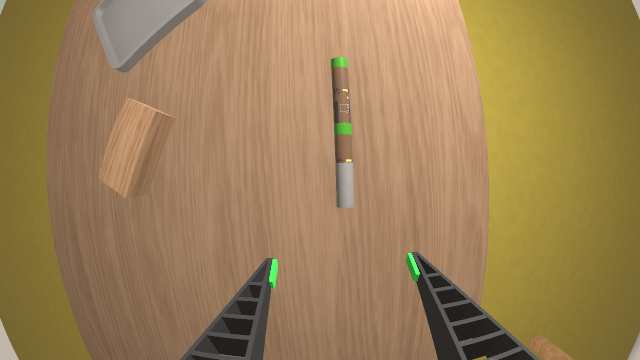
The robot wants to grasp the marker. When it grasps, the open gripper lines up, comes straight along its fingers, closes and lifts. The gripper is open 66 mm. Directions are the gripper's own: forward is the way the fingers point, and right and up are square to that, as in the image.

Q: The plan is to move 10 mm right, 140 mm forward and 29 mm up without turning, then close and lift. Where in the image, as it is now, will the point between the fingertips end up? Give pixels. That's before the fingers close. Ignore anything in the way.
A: [340, 127]

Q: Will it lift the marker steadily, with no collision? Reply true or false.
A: true

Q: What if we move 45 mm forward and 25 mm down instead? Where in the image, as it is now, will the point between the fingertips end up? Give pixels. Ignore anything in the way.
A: [337, 241]

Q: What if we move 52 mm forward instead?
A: [336, 206]
